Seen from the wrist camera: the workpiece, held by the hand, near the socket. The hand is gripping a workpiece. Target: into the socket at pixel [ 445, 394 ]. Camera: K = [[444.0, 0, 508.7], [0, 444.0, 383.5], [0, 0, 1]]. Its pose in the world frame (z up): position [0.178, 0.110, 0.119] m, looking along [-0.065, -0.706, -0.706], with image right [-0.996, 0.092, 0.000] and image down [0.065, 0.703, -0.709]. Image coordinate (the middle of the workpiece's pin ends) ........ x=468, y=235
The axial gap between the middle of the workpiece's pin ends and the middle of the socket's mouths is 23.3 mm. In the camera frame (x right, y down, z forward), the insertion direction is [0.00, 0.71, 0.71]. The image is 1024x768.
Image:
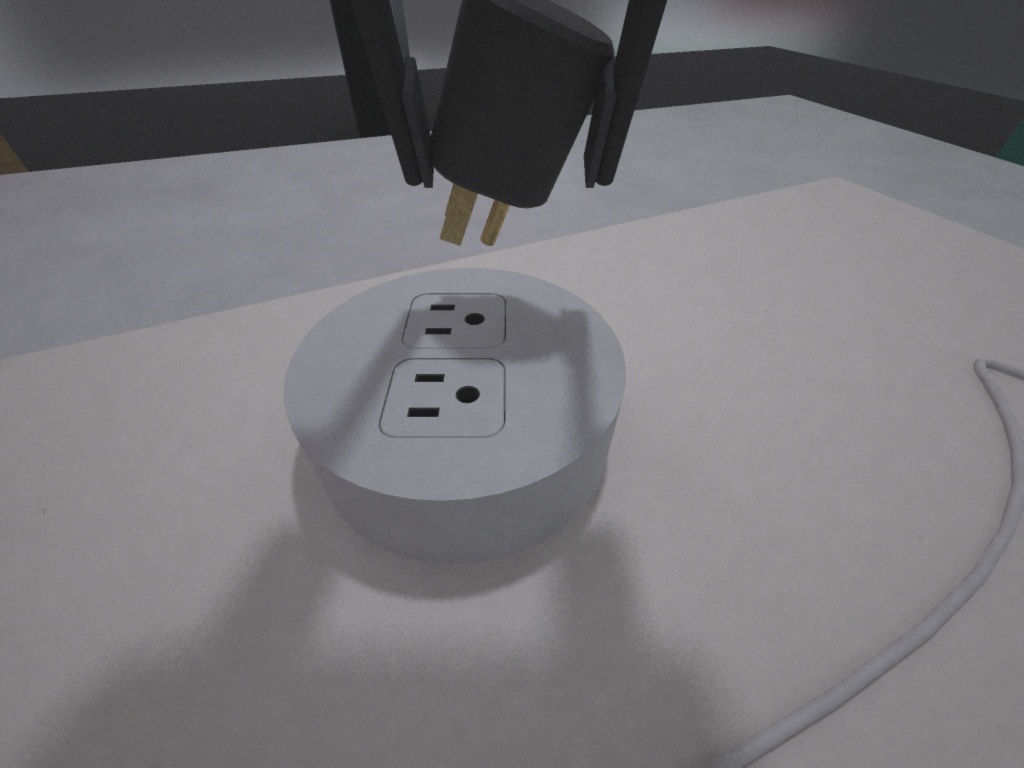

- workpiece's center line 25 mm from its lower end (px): x=496, y=155
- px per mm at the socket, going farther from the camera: 2.7
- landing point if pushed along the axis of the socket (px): x=473, y=300
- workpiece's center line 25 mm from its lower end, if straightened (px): x=462, y=145
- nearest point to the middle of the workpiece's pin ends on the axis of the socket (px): x=435, y=324
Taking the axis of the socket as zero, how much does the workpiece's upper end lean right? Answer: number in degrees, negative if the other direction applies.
19.9
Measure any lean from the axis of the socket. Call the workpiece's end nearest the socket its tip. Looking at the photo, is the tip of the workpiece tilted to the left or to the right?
To the left.
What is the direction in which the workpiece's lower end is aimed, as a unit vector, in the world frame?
[0.35, -0.12, -0.93]
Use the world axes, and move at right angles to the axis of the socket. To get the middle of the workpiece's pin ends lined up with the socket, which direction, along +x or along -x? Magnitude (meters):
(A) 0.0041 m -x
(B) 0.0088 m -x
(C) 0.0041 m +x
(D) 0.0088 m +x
D
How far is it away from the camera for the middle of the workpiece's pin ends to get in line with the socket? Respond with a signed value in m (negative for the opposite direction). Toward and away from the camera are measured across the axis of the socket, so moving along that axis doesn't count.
-0.0428
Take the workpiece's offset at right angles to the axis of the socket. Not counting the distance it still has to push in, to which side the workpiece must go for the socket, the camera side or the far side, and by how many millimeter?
To the camera side, 42.8 mm.
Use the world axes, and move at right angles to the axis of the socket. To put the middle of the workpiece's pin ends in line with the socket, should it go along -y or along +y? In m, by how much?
0.0433 m +y
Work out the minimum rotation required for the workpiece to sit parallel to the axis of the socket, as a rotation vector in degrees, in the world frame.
[7, 20, 0]
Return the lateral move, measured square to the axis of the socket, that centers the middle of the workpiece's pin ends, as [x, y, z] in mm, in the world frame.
[8.8, 43.3, 0.0]
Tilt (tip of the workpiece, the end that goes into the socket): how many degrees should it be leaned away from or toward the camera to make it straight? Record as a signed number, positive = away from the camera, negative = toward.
-8.1°
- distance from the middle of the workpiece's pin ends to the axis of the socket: 0.0442 m
